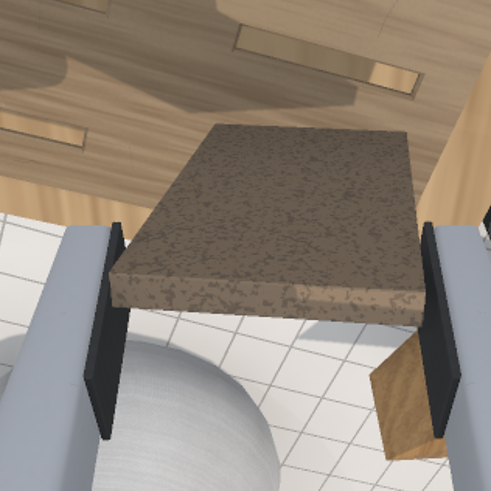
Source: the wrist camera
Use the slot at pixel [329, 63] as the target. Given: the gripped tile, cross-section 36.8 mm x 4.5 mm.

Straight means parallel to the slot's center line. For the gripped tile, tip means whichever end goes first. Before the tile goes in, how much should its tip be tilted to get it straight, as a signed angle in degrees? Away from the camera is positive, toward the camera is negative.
-15°
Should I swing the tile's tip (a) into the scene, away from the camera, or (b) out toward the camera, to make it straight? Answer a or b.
b
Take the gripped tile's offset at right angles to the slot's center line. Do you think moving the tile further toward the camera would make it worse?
No
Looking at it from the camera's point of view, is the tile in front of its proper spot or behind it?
behind
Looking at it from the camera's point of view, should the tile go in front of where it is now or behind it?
front
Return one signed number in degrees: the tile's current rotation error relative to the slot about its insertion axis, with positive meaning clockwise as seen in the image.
-16
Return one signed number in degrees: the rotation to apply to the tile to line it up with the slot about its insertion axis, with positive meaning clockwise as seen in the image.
16
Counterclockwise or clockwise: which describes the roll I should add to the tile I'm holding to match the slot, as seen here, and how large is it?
Clockwise, 16°.
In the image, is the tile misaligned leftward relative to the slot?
Yes
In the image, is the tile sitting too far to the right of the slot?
No
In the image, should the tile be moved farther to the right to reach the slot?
Yes
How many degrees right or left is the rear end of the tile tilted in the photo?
6° left.
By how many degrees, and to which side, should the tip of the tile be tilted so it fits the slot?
6° to the left
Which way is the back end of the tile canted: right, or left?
It's canted left.
